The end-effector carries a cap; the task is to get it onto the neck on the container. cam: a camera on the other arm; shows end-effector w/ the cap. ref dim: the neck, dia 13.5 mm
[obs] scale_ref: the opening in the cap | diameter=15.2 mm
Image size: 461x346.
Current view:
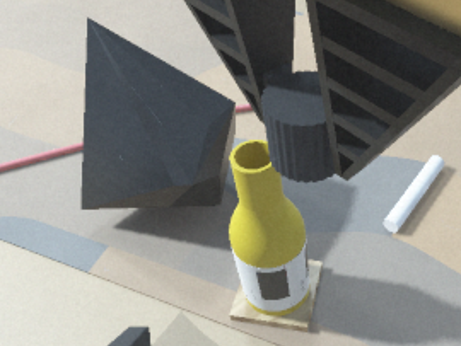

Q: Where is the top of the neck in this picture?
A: x=254, y=155
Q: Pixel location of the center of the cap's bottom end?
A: x=308, y=154
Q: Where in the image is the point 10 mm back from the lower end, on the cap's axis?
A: x=306, y=124
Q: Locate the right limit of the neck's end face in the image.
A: x=278, y=152
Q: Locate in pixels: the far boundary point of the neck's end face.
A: x=252, y=139
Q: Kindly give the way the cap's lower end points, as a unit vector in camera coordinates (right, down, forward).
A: [0.00, 0.60, 0.80]
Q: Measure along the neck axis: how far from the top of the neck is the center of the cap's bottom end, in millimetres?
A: 8.5 mm
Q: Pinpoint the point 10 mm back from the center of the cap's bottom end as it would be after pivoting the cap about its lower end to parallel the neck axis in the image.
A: x=306, y=124
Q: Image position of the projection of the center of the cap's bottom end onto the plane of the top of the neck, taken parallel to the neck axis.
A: x=309, y=177
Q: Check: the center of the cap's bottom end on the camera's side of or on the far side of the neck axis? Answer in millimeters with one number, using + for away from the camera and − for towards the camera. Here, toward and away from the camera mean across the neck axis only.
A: -10.6
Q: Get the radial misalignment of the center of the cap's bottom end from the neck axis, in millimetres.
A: 17.9
